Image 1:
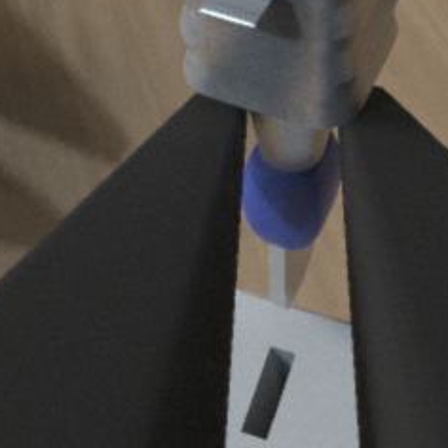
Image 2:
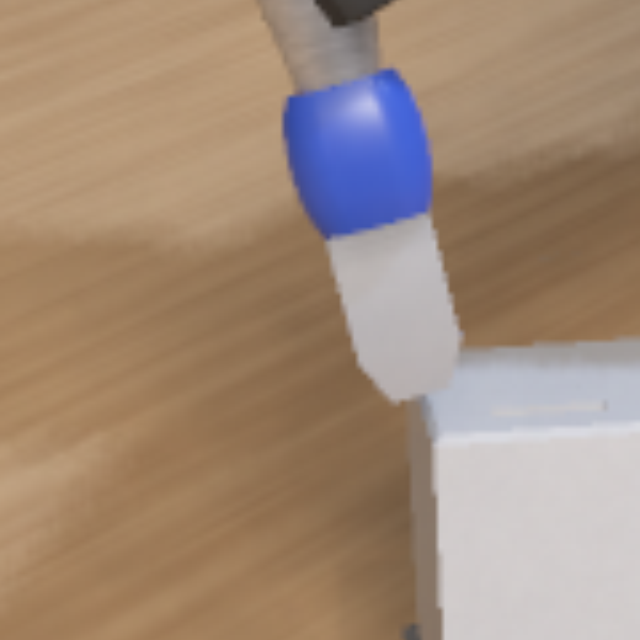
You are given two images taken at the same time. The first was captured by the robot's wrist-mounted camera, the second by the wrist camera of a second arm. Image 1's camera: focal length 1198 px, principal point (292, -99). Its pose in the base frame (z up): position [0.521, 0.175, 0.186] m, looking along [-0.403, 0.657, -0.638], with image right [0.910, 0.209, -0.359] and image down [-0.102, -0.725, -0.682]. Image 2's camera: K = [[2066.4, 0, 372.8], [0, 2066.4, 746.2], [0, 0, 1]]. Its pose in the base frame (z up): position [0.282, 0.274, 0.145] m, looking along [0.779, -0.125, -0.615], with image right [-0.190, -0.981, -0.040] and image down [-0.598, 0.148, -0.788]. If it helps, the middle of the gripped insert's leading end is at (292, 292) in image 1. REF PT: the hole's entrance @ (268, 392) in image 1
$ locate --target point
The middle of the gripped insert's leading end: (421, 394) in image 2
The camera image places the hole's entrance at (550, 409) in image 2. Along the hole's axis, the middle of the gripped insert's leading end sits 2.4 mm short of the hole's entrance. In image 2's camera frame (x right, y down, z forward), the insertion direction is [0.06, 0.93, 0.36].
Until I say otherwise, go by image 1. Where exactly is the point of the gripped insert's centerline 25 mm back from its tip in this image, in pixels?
(292, 168)
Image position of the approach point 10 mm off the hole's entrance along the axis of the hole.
(260, 363)
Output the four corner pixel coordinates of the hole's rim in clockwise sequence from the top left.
(270, 345), (296, 353), (266, 440), (240, 431)
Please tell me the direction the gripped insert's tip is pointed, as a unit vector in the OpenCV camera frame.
[0.00, 0.79, 0.62]
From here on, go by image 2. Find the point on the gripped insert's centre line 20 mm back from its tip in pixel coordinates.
(366, 183)
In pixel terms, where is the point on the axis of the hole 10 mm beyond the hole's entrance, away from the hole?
(547, 303)
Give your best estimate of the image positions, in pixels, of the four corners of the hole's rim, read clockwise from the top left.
(490, 409), (605, 401), (610, 408), (494, 416)
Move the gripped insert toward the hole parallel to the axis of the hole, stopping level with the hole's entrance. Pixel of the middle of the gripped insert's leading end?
(422, 419)
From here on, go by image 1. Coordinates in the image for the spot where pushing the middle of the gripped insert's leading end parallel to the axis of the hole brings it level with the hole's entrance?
(294, 299)
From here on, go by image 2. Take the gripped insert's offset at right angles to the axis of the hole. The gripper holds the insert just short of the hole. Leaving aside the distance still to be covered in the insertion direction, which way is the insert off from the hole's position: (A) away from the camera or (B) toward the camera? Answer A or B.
B
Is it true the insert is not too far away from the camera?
Yes
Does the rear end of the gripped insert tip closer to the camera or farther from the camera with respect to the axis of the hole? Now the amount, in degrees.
0°
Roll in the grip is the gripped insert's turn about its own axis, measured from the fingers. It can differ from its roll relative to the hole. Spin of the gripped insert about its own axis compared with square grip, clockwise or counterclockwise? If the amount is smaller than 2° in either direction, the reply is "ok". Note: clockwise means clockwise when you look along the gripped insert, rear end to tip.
clockwise
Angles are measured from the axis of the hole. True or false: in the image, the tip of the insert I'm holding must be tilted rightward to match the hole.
False
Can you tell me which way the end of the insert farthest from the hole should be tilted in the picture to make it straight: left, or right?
Right
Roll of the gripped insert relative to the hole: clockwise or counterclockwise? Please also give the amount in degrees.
3° clockwise
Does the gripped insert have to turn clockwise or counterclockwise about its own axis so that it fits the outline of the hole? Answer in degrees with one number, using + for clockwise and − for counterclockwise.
-3
